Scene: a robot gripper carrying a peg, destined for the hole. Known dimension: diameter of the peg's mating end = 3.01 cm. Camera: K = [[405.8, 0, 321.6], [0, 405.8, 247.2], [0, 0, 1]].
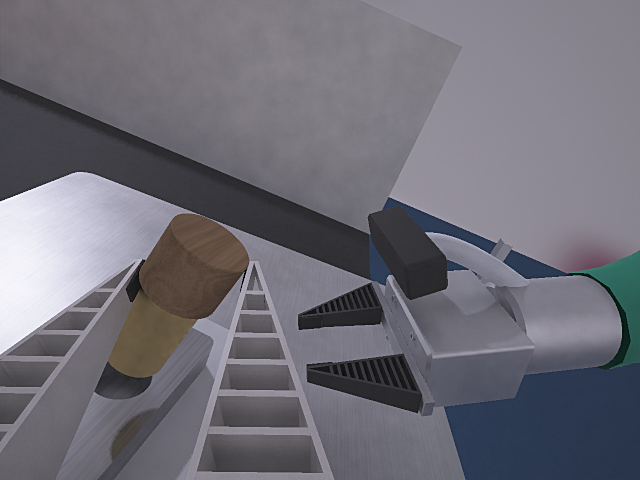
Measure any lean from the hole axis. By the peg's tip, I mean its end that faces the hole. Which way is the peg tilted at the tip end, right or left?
Left
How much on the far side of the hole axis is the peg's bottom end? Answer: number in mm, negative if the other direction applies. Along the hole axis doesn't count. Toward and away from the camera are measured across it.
-4
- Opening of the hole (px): (120, 375)
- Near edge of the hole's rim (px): (114, 399)
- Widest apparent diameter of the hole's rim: 65 px
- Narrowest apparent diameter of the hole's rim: 45 px
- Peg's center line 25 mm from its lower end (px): (159, 317)
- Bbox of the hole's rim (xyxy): [87, 354, 152, 399]
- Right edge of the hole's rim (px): (152, 379)
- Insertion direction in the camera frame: [-0.37, 0.84, 0.39]
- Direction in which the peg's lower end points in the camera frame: [-0.60, 0.73, 0.32]
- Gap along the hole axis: 21 mm
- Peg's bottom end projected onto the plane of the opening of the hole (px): (127, 381)
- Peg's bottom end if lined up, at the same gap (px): (128, 345)
